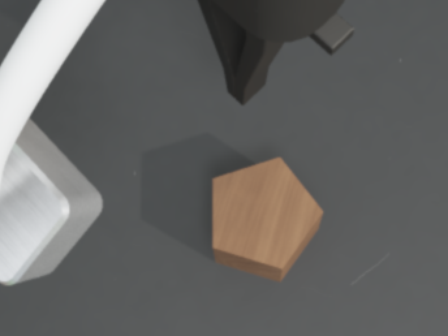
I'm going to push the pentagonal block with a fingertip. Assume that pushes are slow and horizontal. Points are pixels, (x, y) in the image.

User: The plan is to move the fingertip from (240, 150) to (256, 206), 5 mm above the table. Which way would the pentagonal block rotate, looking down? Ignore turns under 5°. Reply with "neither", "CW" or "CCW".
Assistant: neither
